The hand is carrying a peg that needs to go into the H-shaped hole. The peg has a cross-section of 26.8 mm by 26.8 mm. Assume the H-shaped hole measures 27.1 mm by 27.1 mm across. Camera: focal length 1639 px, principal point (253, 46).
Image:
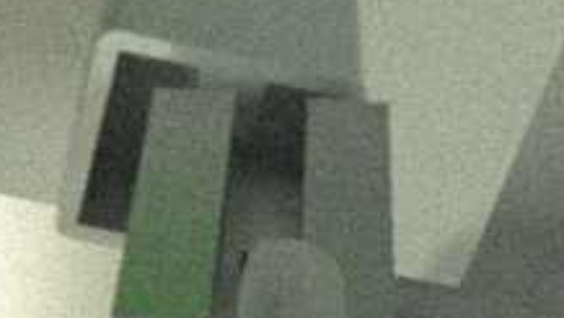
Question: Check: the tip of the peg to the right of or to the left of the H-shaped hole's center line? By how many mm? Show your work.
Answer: Leading end at (266, 186), H-shaped hole at (206, 162)
Gap along the axis ≈ 4.0 mm
Pushed straight in, it lands at (266, 165)
Its miss has a component of 60.4 px right
Scale that way ≈ 8.26 px/mm
Offset = 60.4 / 8.26 = 7.3 mm
Answer: right, 7.3 mm

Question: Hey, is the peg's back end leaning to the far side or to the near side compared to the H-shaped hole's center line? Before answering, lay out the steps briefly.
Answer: Leading end at (266, 186)
10 mm back along its center line: (262, 237)
If it were straight, that would be at (265, 241)
The difference has a component of 3.3 px to the near side
At about 6.71 px/mm, that's 3.3 / 6.71 = 0.5 mm
Its back end leans asin(0.5 / 10) = 3° that way, so its leading end points to the far side
Answer: near side

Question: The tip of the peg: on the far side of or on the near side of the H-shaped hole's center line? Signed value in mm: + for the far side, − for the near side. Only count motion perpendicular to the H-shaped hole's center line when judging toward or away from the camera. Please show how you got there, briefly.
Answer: Leading end at (266, 186), H-shaped hole at (206, 162)
Gap along the axis ≈ 4.0 mm
Pushed straight in, it lands at (266, 165)
Its miss has a component of 0.5 px to the far side
Scale that way ≈ 6.52 px/mm
Offset = 0.5 / 6.52 = 0.1 mm
Answer: 0.1

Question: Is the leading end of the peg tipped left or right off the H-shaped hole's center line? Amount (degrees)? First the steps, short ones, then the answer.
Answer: Leading end at (266, 186)
10 mm back along its center line: (262, 237)
If it were straight, that would be at (265, 241)
The difference has a component of 3.4 px left
At about 8.78 px/mm, that's 3.4 / 8.78 = 0.4 mm
Its back end leans asin(0.4 / 10) = 2° that way, so its leading end points right
Answer: right, 2°

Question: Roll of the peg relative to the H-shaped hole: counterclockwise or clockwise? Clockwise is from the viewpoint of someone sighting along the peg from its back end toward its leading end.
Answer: counterclockwise
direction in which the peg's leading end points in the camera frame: [0.05, -0.51, 0.86]
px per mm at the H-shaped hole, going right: 8.3
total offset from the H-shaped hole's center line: 7.3 mm
